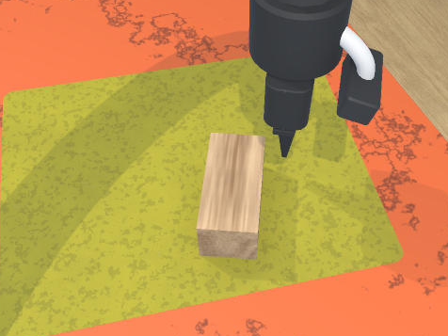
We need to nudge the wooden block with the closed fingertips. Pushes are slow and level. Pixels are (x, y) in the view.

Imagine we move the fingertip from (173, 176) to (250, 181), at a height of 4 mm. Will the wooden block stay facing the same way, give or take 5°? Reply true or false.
false
